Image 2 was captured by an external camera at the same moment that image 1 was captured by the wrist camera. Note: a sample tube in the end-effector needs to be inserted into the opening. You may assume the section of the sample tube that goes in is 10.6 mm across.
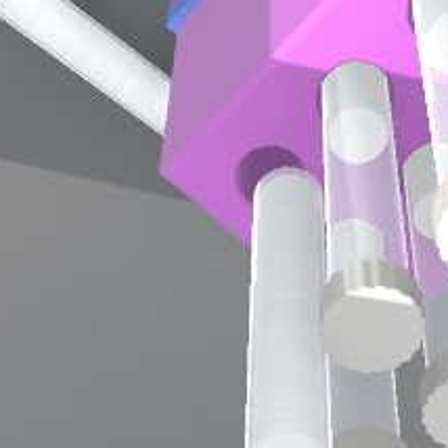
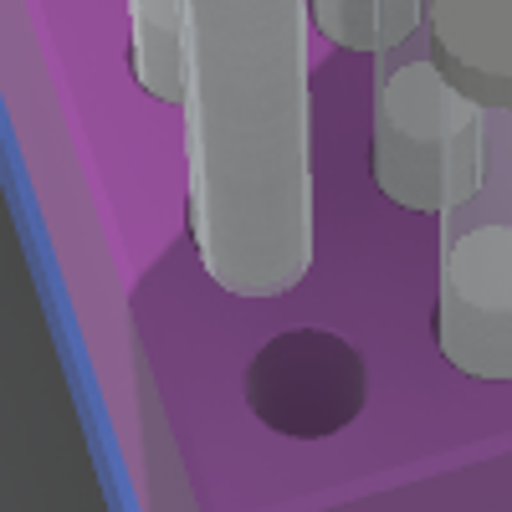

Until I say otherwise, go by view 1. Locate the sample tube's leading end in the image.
(288,195)
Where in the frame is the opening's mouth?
(271,179)
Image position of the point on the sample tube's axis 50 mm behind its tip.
(288,412)
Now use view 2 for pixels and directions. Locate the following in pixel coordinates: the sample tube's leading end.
(257,251)
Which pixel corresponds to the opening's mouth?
(307,380)
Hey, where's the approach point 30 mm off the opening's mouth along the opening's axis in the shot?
(301,231)
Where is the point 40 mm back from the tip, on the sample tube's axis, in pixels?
(246,35)
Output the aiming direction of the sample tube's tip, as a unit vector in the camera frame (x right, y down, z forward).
[0.04, 0.61, 0.80]
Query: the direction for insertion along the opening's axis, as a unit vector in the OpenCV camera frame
[0.04, 0.61, 0.80]
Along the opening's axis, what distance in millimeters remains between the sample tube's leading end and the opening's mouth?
16 mm
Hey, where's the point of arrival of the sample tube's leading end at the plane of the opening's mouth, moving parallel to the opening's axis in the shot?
(261,328)
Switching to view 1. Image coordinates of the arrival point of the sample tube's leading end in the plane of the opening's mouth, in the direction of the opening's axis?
(288,142)
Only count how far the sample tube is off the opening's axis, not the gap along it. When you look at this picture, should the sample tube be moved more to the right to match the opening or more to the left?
left
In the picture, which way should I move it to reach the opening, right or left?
left
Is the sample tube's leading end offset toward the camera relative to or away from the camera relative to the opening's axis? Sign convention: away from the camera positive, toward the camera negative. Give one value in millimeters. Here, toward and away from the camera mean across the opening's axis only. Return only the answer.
-7
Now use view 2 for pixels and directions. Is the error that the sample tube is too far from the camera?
Yes
